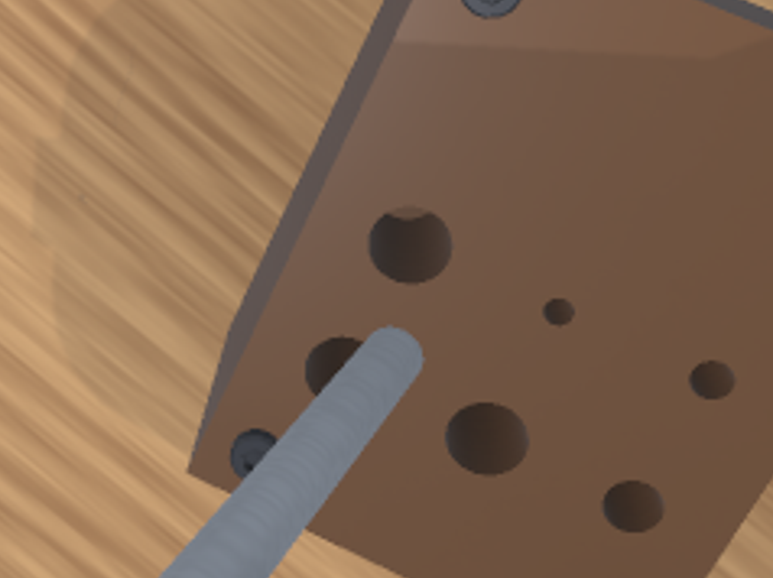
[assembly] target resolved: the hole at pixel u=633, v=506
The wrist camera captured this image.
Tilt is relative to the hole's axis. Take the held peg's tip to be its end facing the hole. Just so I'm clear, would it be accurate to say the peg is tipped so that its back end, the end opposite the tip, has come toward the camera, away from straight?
Yes

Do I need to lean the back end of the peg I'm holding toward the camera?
No.

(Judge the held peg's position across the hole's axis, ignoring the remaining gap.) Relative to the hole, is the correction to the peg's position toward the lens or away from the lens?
Away from the lens

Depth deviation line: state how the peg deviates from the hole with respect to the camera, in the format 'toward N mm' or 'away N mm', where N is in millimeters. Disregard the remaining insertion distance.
toward 24.6 mm

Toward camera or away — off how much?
24.6 mm toward the camera.

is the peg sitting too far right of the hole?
no

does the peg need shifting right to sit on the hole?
yes

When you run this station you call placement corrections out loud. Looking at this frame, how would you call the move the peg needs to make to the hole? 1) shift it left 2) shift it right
2

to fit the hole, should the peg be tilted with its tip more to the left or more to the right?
left

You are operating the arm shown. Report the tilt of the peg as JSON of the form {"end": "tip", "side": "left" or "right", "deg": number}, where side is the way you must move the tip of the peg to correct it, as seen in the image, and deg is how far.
{"end": "tip", "side": "left", "deg": 17}

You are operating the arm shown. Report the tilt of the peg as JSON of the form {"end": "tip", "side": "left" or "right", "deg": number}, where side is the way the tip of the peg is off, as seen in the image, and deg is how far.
{"end": "tip", "side": "right", "deg": 17}
